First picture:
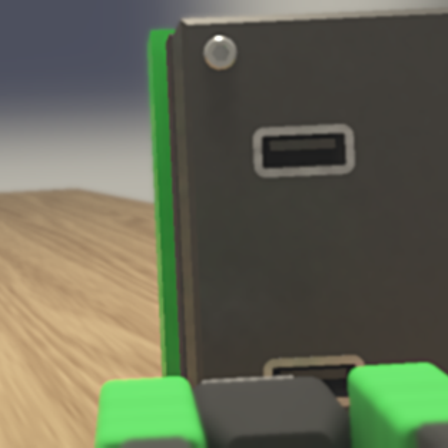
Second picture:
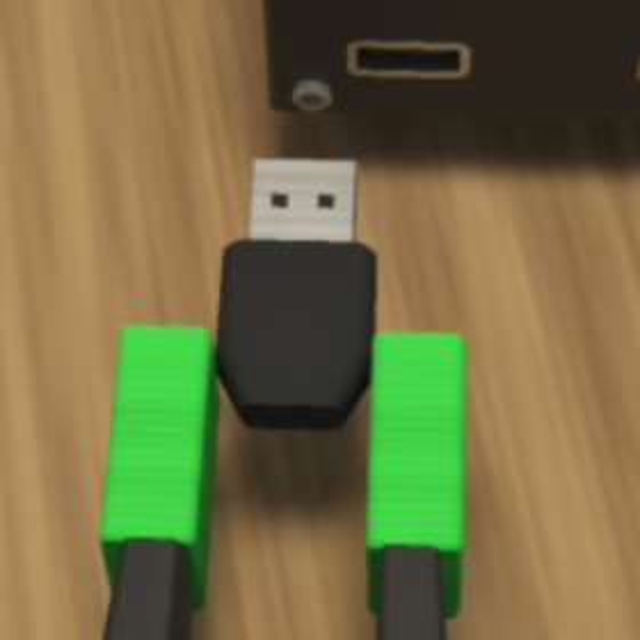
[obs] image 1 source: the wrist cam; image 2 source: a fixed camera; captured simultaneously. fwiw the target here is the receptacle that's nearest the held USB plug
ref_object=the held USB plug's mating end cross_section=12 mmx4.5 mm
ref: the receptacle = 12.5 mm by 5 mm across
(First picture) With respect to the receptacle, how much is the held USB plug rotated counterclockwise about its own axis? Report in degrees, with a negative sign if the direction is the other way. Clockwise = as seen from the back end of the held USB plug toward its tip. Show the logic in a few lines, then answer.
Across its tip, its midline runs from x=202, y=397 to x=293, y=392
Matched to the receptacle, that would run from x=202, y=397 to x=293, y=393
So it's rolled about 0°
Final answer: 0

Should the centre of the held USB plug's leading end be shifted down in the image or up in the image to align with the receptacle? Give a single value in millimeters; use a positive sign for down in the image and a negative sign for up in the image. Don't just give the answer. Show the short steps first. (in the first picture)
Tip at x=248, y=395, receptacle at x=314, y=382
Gap along the axis ≈ 17.3 mm
Pushed straight in, it lands at x=235, y=368
Its miss has a component of 13.4 px up in the image
Scale that way ≈ 6.89 px/mm
Offset = 13.4 / 6.89 = 1.9 mm
Final answer: 1.9

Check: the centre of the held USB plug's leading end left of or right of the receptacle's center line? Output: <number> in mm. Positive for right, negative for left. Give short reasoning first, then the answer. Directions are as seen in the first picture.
Tip at x=248, y=395, receptacle at x=314, y=382
Gap along the axis ≈ 17.3 mm
Pushed straight in, it lands at x=235, y=368
Its miss has a component of 79.0 px left
Scale that way ≈ 6.85 px/mm
Offset = 79.0 / 6.85 = 11.5 mm
Final answer: -11.5
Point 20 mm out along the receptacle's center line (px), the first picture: x=340, y=414
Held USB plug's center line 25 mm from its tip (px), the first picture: x=272, y=445
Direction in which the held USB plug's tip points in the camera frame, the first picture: [-0.01, 0.03, 1.00]
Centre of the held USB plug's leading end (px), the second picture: x=305, y=169
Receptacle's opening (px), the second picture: x=408, y=59
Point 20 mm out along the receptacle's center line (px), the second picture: x=404, y=202
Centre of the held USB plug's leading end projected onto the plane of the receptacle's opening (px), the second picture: x=312, y=45
